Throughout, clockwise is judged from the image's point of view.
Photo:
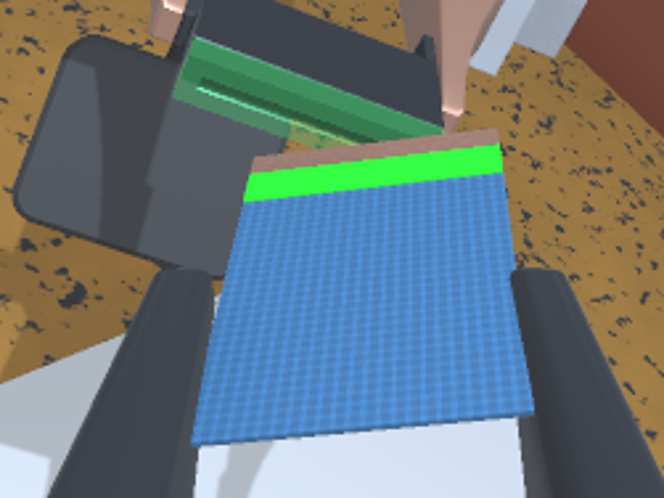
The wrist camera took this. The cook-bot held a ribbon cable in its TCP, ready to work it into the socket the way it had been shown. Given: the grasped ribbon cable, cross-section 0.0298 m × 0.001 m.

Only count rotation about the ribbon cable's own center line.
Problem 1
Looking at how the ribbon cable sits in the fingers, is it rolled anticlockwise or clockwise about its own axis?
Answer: anticlockwise
